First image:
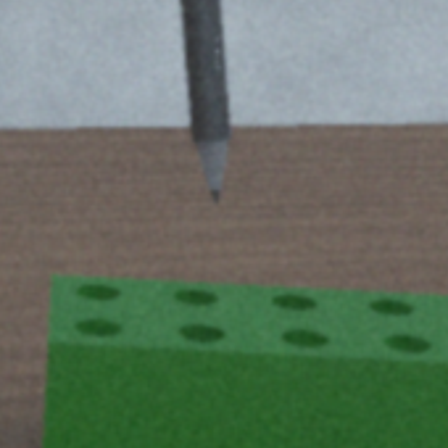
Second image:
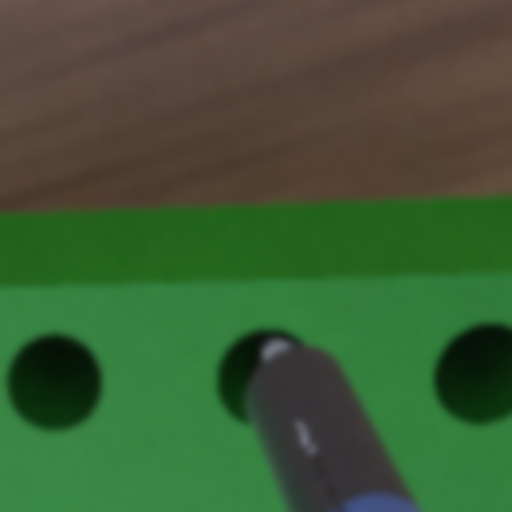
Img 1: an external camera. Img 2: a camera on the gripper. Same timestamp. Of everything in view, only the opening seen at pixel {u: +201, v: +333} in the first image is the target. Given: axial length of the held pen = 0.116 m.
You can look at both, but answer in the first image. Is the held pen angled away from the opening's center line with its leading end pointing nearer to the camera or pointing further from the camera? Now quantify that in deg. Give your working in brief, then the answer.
If it were straight, the held pen would be seen about 73° from end-on
It's seen about 76° from end-on
Its back end leans 76 - 73 = 3° further from the camera, so its leading end points nearer to the camera
Answer: 3° nearer
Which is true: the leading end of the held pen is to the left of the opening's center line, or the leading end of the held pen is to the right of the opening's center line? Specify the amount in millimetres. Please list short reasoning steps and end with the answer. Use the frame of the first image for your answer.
Leading end at (216, 204), opening at (201, 333)
Gap along the axis ≈ 35.1 mm
Pushed straight in, it lands at (204, 353)
Its miss has a component of 3.8 px to the right
Scale that way ≈ 4.42 px/mm
Offset = 3.8 / 4.42 = 0.9 mm
Answer: 0.9 mm right
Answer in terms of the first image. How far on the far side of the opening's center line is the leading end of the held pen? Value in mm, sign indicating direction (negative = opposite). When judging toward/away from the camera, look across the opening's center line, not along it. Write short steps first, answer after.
The first image: leading end at (216, 204), opening at (201, 333)
The second image: leading end at (272, 343), opening at (265, 378)
Let g be the gap along the axis, d the offset away from the first image's camera, and s the offset to the right in the first image
s ≈ 0.9 mm
In the first image it looks 28.2 mm out along the axis: 0.93 g + 0.36 d = 28.2
In the second image it looks -3.1 mm out along the axis: 0.26 g + 0.96 d - 0.1 s = -3.1
Solving: g = 35.2 mm, d = -12.7 mm
Answer: -12.7
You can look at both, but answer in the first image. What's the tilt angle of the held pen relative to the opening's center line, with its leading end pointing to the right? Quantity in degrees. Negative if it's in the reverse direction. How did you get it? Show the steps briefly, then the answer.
Leading end at (216, 204)
30 mm back along its center line: (205, 66)
If it were straight, that would be at (227, 68)
The difference has a component of 22.3 px to the left
At about 4.73 px/mm, that's 22.3 / 4.73 = 4.7 mm
Its back end leans asin(4.7 / 30) = 9° that way, so its leading end points to the right
Answer: 9
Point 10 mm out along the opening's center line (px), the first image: (205, 292)
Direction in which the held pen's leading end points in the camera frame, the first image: [0.09, 0.95, 0.29]
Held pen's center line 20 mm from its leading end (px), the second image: (307, 418)
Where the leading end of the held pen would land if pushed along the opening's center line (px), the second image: (272, 260)
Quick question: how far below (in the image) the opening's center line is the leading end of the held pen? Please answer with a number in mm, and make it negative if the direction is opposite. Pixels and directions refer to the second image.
-12.6
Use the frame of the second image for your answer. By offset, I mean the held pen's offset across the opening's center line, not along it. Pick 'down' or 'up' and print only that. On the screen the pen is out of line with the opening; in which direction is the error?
up
